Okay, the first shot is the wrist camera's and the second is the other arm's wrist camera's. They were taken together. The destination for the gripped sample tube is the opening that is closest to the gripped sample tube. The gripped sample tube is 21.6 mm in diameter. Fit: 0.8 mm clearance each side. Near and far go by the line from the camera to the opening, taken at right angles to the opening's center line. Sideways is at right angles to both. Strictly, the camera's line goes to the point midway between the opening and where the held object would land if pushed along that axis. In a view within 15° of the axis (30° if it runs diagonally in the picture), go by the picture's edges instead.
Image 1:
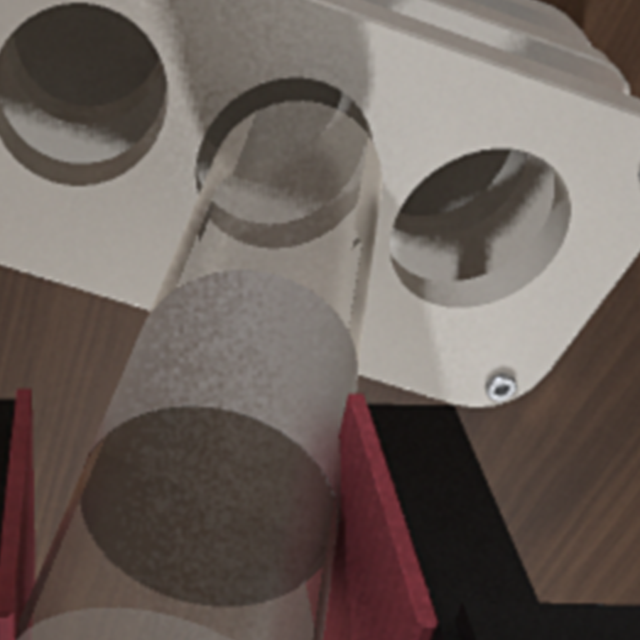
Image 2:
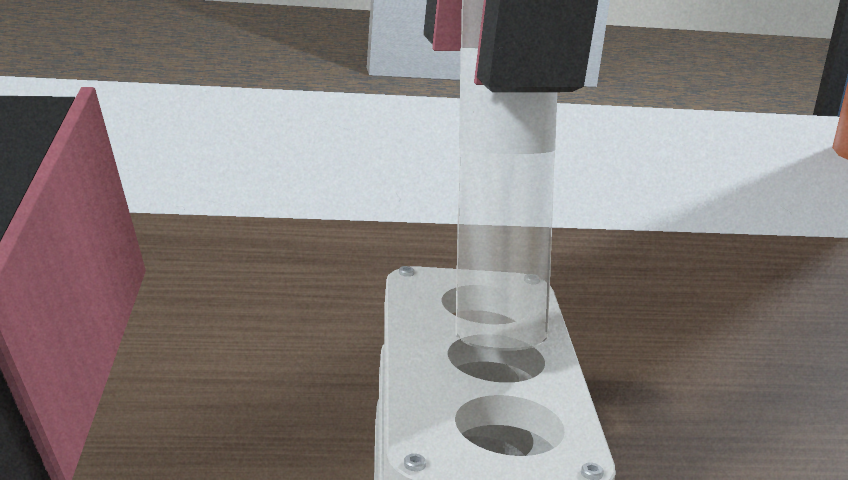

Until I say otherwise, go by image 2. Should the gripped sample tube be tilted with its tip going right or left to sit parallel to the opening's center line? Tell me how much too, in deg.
left, 5°
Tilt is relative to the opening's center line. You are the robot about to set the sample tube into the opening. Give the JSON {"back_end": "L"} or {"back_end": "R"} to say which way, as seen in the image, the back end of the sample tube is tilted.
{"back_end": "L"}
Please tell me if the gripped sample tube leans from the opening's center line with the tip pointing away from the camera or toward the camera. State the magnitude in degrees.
toward, 10°
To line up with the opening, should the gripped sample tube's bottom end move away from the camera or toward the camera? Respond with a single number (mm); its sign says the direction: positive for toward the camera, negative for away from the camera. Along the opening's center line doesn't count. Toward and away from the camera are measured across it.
-0.7
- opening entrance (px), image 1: (283, 167)
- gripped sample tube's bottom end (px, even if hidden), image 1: (294, 184)
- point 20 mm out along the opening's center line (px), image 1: (298, 237)
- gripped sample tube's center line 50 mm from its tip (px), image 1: (234, 402)
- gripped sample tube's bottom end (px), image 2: (501, 338)
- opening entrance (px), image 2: (496, 357)
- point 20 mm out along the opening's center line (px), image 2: (505, 280)
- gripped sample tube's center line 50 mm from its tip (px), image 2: (507, 124)
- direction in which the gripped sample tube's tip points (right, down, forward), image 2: [-0.01, 0.98, 0.20]
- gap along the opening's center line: 5.6 mm
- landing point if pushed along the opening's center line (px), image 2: (498, 359)
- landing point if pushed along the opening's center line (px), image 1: (290, 166)
